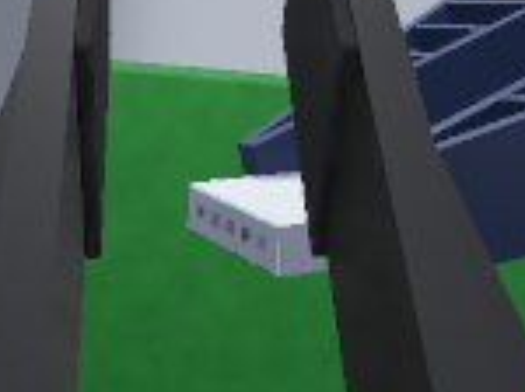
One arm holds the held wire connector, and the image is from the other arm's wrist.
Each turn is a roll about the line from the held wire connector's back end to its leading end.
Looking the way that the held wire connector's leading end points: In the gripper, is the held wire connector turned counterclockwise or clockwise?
counterclockwise

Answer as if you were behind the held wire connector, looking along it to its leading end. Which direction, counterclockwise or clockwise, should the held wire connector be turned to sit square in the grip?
clockwise

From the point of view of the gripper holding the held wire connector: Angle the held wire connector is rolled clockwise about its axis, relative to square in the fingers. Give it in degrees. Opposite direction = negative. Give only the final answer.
-6

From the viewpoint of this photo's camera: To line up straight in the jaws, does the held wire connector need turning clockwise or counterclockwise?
counterclockwise
